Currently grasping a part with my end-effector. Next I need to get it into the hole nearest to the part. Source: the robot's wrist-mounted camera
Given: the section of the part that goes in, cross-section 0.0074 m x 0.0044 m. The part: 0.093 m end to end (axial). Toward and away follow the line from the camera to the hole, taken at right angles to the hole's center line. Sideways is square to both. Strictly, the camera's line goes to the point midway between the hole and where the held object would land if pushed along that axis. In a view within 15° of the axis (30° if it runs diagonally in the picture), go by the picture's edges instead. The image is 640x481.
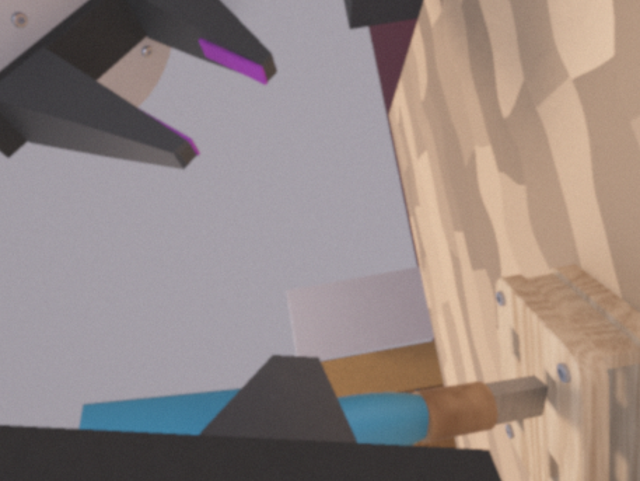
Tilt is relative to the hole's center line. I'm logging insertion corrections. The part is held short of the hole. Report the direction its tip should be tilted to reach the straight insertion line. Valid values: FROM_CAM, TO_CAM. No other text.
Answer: TO_CAM

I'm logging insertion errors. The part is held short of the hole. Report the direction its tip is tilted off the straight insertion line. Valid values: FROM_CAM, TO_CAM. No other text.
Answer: FROM_CAM
